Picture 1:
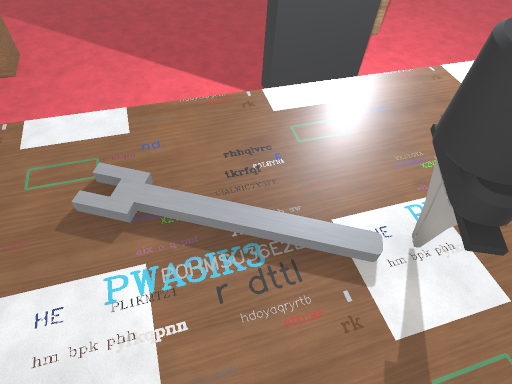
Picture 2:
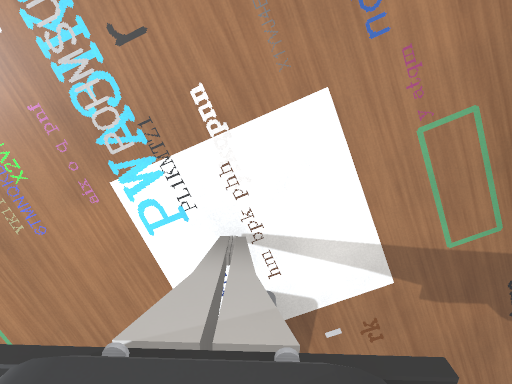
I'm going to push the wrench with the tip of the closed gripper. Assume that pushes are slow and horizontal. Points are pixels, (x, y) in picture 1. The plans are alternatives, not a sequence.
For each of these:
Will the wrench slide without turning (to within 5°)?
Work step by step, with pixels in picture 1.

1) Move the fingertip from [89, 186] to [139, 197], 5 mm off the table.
Center of mass: [214, 212]
The line of the push goes through the center of mass.
That leaves almost no lever to turn it.
Answer: Yes

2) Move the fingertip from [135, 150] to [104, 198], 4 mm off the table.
Center of mass: [214, 212]
Looking along the push, its line passes 94 mm right of the center of mass.
Pushing on the right turns it counterclockwise.
Answer: No
